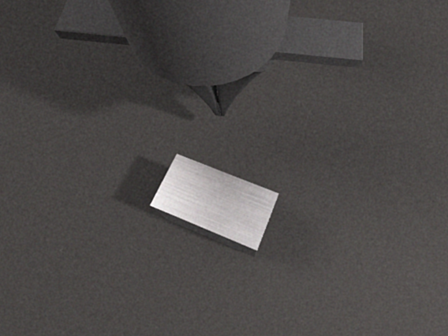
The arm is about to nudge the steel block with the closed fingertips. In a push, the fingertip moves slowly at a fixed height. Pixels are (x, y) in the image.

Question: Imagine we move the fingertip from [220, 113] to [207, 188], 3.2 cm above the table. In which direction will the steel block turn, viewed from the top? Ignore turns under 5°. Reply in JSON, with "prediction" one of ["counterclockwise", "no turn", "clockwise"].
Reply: {"prediction": "counterclockwise"}
